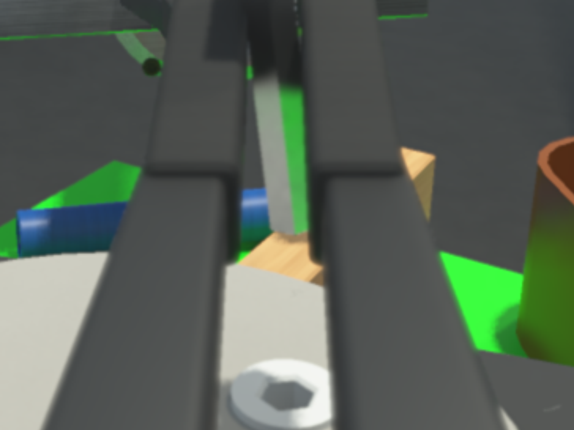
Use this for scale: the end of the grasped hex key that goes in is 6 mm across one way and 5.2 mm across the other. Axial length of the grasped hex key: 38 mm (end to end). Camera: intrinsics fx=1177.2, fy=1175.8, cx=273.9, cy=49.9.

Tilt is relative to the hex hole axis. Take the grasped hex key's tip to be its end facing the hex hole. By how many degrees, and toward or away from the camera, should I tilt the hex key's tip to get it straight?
3.4 degrees, toward the camera.

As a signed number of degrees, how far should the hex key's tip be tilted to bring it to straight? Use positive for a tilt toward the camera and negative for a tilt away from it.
+3.4°

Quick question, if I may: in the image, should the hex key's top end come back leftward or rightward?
It should come back 8.6° rightward.

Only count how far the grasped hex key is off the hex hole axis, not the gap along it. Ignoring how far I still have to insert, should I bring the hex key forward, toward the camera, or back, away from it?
I should bring it forward.

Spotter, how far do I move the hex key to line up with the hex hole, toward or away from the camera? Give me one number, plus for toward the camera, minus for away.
+3 mm

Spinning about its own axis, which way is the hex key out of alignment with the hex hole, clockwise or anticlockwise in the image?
It's out anticlockwise.

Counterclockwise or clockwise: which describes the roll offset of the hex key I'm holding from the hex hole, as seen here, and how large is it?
Counterclockwise, 16.4°.

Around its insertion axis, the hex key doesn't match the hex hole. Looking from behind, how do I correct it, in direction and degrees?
Clockwise by 16.4°
